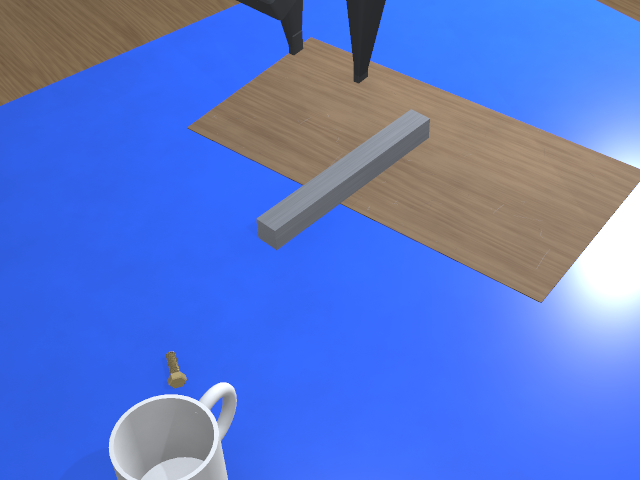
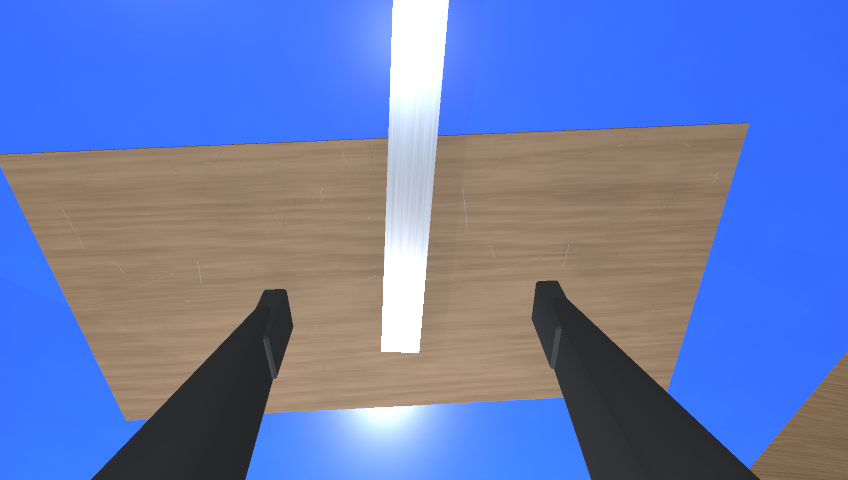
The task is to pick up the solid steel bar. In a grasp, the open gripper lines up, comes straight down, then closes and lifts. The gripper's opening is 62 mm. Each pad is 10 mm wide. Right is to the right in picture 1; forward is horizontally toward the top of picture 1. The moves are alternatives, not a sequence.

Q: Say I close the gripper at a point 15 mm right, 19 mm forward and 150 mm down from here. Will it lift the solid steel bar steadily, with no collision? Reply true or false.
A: false

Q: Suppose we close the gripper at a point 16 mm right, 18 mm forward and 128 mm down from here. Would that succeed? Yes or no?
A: Yes

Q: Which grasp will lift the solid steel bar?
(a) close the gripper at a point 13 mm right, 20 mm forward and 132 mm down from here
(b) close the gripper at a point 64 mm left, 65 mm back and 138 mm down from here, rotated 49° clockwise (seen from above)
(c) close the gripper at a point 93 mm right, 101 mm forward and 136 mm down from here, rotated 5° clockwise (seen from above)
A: (a)
